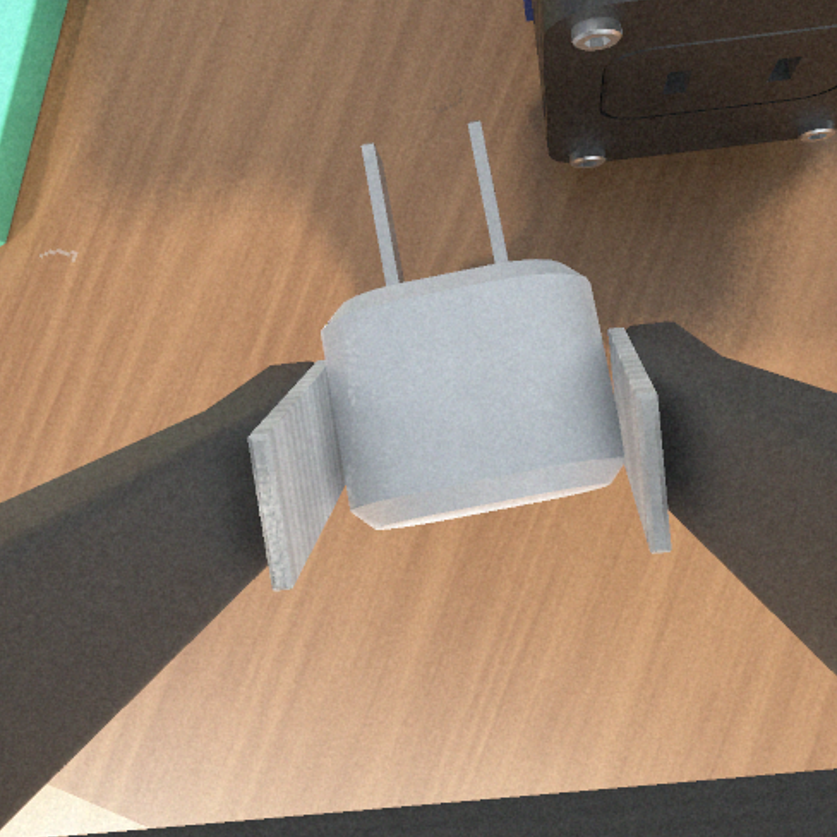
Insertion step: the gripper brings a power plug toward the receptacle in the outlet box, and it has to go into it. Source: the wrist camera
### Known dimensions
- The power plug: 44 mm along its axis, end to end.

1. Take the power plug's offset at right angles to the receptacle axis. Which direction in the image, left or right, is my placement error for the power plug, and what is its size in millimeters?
Left, 37.1 mm
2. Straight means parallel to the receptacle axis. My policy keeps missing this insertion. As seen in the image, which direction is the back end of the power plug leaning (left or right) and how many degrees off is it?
Right, 5 degrees
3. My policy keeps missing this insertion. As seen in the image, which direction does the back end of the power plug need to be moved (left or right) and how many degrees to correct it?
Left, 5 degrees
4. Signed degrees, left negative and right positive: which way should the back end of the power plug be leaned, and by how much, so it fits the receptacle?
-5°
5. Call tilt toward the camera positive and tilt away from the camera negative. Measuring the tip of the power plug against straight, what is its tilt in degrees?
-3°
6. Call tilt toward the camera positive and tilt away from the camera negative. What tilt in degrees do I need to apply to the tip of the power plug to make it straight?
+3°
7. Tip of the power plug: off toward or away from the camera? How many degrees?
Away, 3°
